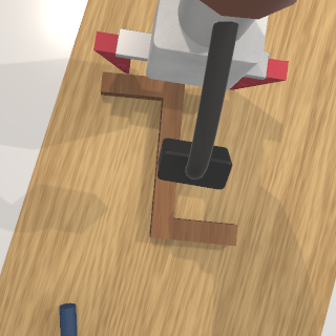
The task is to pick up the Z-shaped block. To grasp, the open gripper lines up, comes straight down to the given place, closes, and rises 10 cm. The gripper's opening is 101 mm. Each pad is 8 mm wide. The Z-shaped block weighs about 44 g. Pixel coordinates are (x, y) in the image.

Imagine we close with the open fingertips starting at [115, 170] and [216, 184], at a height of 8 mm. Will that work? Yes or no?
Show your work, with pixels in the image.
Way in: clear.
The fingers overlap it by 5 mm from their tips.
Width at the pads: 19 mm
Once gripped, the pads press on it head-on.
Weight: about 44 g
Center of mass: [167, 158], 19 mm horizontally from the middle of where it's gripped
The pads can hold that.
Answer: Yes
